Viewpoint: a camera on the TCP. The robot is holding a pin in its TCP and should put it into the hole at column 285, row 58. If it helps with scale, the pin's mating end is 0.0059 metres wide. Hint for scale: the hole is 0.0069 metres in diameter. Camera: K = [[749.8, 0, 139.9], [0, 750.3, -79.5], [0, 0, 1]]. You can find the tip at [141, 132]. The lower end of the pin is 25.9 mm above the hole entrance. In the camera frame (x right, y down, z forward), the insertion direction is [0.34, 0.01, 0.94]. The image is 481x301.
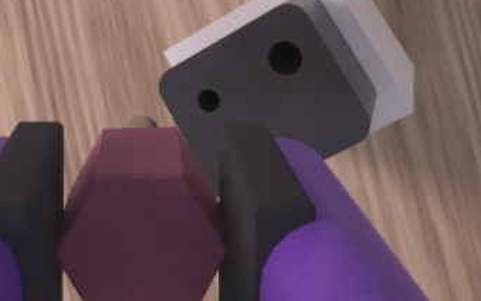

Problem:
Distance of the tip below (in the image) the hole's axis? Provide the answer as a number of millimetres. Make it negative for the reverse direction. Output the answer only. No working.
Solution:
10

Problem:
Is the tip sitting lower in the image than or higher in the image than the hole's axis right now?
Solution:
Lower

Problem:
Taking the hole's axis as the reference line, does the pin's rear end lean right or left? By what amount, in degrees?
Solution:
Right, 20 deg

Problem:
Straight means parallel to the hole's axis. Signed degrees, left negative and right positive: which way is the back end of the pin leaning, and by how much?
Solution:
+20°
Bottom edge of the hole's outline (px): [285, 75]
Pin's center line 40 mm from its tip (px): [141, 221]
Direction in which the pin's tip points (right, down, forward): [0.00, 0.00, 1.00]
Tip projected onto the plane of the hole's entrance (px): [183, 101]
